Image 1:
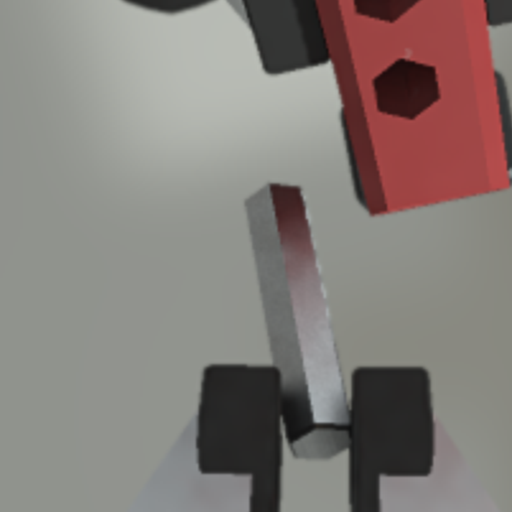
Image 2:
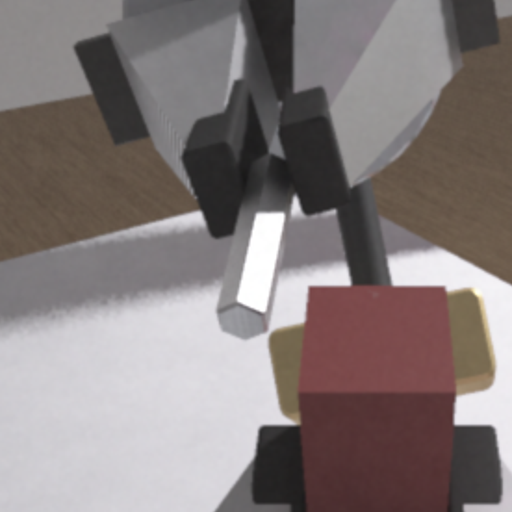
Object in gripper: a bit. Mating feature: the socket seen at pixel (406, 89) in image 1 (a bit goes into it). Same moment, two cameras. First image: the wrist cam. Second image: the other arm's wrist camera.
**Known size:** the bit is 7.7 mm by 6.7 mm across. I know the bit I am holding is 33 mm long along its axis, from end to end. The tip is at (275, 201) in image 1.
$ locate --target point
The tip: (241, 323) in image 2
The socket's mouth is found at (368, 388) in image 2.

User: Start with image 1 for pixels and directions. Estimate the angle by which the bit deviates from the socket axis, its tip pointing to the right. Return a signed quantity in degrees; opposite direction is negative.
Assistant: -5
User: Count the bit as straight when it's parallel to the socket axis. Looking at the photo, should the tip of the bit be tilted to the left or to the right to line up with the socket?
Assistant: To the right.
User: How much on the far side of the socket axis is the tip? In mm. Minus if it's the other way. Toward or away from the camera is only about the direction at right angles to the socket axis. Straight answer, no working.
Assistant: 12
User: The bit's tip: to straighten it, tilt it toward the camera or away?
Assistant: Away, by 10°.
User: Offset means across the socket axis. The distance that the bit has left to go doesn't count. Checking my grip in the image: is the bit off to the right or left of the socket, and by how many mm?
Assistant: Left, 16 mm
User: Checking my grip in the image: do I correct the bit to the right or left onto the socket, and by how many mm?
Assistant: Right, 16 mm
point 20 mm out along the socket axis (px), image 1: (426, 204)
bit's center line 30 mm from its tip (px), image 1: (317, 418)
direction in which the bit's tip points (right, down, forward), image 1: [-0.18, -0.84, 0.51]
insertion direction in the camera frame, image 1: [-0.07, -0.75, 0.66]
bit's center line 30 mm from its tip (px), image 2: (271, 185)
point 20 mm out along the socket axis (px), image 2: (369, 309)
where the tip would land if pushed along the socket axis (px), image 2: (239, 334)
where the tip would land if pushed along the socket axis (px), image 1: (274, 188)
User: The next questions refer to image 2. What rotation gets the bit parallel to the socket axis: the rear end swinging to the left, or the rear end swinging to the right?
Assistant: left
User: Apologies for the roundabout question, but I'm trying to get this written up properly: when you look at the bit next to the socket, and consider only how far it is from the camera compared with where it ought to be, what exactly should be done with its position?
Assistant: Move it farther from the camera
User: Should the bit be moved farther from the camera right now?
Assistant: Yes
